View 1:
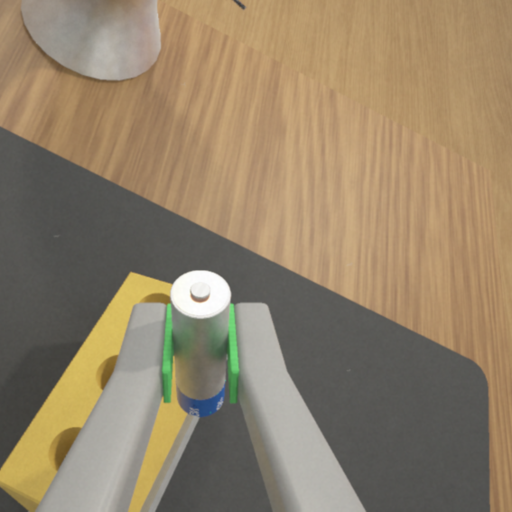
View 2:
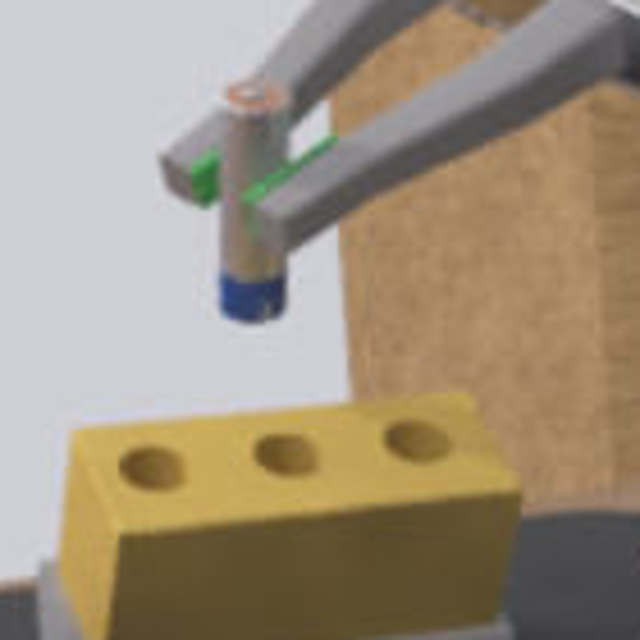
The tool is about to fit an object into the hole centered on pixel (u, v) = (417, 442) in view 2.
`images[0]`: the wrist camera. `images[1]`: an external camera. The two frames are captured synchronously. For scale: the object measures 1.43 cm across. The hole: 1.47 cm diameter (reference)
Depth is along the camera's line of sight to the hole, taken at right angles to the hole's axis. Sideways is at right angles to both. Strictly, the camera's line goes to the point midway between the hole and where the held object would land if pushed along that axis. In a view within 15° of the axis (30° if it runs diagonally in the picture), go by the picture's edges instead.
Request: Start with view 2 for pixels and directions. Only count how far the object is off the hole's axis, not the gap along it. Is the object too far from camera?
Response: Yes

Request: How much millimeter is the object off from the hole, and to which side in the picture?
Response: 38.5 mm to the left

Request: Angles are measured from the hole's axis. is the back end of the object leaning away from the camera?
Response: yes

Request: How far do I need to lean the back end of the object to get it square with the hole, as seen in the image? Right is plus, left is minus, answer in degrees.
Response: 7°

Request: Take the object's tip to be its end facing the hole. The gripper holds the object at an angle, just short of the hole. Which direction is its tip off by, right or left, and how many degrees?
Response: Right, 7 degrees
